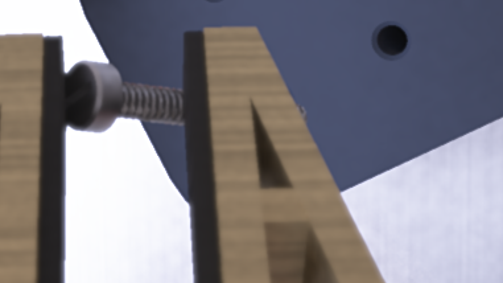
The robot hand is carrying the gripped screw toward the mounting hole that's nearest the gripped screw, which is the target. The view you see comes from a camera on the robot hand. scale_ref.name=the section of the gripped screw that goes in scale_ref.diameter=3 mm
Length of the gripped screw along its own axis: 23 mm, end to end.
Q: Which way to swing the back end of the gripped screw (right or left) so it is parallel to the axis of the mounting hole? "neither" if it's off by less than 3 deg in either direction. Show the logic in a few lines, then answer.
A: Tip at (296, 120)
20 mm back along its center line: (110, 99)
If it were straight, that would be at (218, 171)
The difference has a component of 125.7 px left
At about 12.14 px/mm, that's 125.7 / 12.14 = 10.4 mm
Its back end leans asin(10.4 / 20) = 31° that way, so its tip points right
Answer: Right
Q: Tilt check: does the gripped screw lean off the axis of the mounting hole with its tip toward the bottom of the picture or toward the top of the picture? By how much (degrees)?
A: Down, 12 deg
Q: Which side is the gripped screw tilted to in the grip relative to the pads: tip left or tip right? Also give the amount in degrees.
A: Right, 52 deg
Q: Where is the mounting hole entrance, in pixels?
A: (391, 40)
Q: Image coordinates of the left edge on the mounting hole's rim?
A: (375, 39)
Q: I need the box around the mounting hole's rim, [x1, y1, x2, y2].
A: [375, 25, 406, 56]
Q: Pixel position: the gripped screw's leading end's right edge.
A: (307, 121)
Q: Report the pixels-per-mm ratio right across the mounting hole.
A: 9.0
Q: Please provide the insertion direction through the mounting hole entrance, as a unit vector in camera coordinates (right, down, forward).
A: [0.45, -0.17, 0.88]
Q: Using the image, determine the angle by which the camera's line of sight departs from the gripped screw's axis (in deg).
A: 47 deg
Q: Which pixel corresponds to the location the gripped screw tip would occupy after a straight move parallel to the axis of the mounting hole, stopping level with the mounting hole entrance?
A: (412, 44)
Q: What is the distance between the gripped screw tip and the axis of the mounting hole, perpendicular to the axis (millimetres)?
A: 2.4 mm
